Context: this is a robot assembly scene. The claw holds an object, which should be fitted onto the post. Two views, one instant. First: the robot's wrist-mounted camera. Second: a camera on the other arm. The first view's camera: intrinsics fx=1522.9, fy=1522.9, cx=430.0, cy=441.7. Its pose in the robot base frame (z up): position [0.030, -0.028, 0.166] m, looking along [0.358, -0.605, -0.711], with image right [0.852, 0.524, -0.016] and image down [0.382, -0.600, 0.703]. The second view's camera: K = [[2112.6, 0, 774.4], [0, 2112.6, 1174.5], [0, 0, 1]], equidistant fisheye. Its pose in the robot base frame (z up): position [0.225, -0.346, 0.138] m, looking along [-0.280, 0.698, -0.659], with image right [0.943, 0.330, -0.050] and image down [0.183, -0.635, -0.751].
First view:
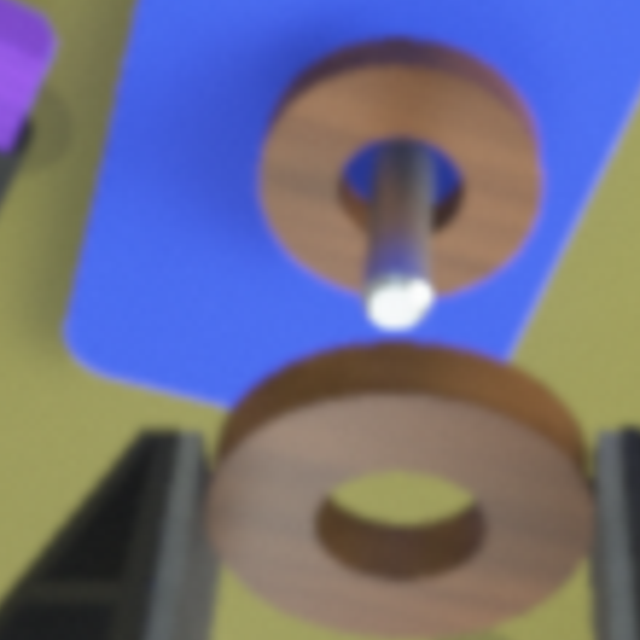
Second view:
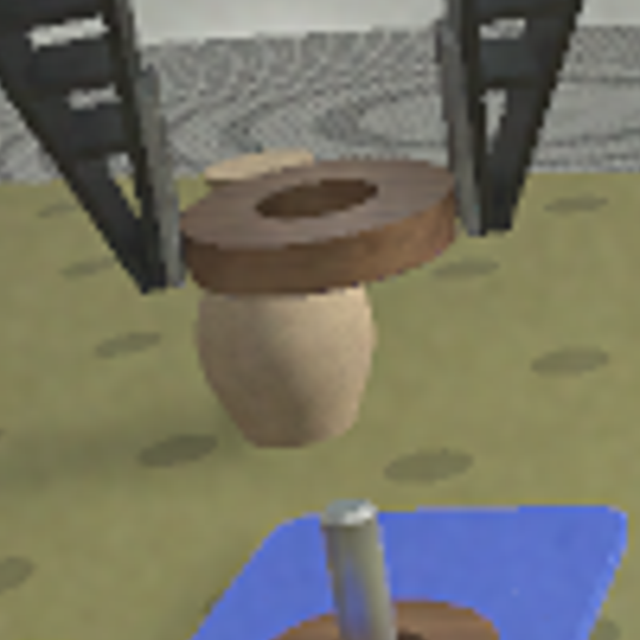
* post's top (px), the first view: (395, 308)
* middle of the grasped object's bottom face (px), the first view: (402, 470)
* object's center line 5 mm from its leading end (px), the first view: (401, 511)
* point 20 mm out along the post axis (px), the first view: (388, 431)
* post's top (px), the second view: (346, 505)
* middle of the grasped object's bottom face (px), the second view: (323, 249)
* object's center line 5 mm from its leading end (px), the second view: (318, 213)
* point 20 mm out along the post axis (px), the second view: (324, 364)
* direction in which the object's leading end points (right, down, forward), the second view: [0.04, 0.71, 0.70]
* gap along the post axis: 33.3 mm
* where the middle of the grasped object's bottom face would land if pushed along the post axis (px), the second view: (358, 482)
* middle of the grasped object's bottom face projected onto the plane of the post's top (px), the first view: (411, 252)
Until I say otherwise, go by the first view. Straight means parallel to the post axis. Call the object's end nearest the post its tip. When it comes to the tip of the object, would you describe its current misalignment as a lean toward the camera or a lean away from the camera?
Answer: Toward
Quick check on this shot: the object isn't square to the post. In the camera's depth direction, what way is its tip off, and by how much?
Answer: Toward the camera, 3.5°
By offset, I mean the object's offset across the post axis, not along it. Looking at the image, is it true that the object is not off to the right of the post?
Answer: No
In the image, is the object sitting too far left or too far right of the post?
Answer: Right
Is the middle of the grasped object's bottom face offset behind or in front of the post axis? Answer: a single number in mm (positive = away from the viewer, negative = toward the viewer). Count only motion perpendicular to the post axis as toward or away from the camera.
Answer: -7.9
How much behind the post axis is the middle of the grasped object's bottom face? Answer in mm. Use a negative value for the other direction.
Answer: -7.9
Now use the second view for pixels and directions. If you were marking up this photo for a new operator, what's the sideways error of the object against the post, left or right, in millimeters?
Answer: Right, 2.1 mm
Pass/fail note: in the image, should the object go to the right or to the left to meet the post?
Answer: To the left
